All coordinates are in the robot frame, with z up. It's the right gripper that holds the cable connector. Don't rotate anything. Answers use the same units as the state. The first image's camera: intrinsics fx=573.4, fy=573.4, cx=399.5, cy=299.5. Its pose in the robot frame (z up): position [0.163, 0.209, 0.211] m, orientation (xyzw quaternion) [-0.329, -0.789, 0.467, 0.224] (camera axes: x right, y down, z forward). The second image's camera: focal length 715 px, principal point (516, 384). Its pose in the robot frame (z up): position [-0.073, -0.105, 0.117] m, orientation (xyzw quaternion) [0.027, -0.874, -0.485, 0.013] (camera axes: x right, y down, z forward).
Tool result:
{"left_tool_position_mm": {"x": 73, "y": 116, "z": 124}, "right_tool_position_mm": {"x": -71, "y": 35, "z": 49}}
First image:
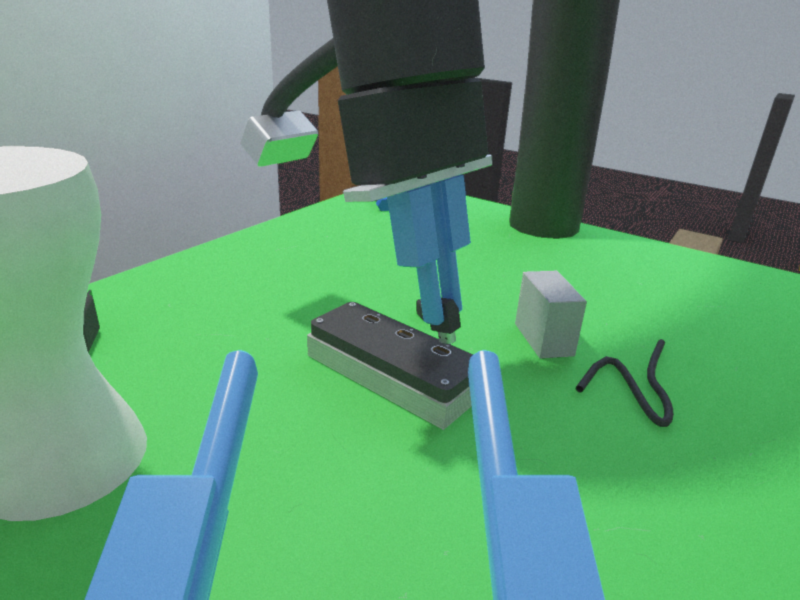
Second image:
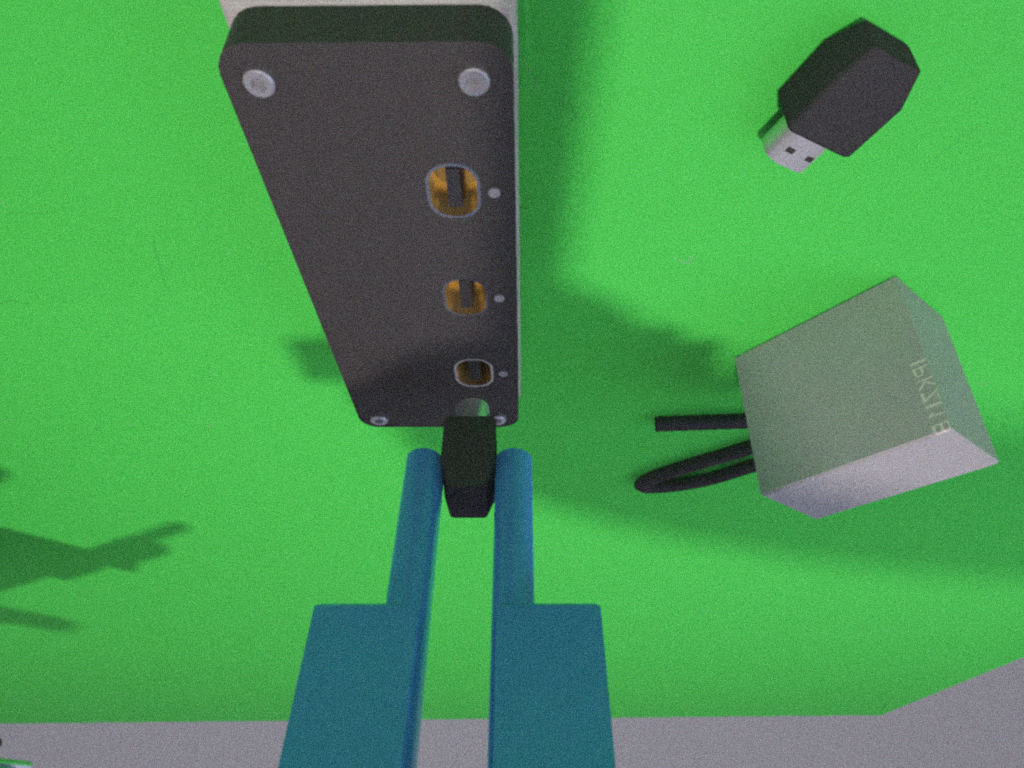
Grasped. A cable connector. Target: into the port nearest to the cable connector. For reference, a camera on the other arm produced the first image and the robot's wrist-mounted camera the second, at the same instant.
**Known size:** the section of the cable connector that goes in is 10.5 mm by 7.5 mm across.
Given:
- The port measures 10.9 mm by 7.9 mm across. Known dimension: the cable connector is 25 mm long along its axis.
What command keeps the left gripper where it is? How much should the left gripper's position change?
{"x": 0, "y": 0, "z": 0}

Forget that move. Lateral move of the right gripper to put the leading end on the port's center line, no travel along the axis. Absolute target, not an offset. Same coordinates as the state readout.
{"x": -71, "y": 31, "z": 49}
